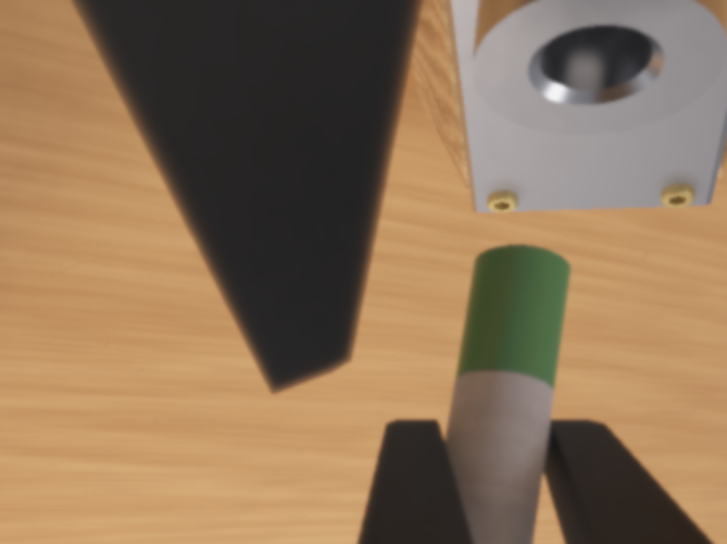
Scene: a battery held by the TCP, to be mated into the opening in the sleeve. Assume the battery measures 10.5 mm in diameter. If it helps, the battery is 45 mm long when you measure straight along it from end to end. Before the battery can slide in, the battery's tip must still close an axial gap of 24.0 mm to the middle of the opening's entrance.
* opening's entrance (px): (594, 67)
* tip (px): (522, 263)
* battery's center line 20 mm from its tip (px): (497, 430)
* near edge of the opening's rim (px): (598, 32)
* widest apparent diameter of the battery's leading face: 94 px
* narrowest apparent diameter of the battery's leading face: 40 px
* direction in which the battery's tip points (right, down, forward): [0.22, -0.95, 0.24]
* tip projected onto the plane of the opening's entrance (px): (535, 83)
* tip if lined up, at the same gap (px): (584, 252)
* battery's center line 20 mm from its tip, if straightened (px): (510, 429)
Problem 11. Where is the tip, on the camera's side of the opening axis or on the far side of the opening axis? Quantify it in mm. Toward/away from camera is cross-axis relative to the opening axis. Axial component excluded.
2.5 mm to the far side
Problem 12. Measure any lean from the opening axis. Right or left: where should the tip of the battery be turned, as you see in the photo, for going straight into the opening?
left
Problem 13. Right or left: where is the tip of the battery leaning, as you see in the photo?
right
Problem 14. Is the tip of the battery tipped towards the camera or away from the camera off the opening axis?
towards
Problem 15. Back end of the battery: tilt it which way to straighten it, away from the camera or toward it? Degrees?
Toward the camera, 2°
